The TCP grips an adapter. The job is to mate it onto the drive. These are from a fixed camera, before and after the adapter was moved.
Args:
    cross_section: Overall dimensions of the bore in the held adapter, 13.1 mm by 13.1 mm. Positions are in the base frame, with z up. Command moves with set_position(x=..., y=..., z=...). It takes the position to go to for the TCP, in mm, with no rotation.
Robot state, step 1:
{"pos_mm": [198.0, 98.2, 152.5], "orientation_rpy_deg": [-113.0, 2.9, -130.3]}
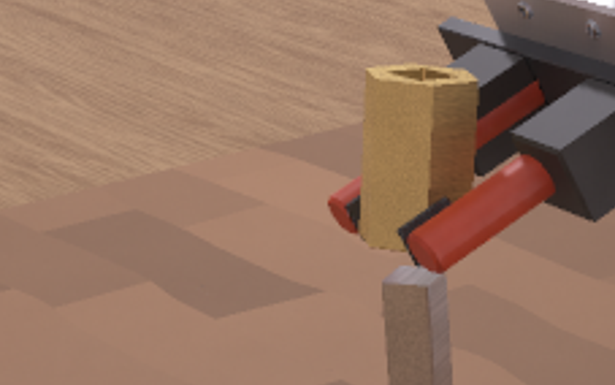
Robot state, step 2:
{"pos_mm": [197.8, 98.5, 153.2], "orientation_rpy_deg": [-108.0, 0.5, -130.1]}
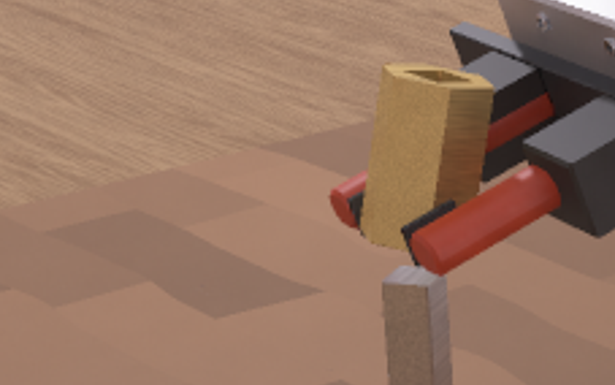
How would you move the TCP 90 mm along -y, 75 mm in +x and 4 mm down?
set_position(x=272.8, y=8.5, z=149.2)
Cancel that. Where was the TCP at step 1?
[198.0, 98.2, 152.5]
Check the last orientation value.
[-108.0, 0.5, -130.1]
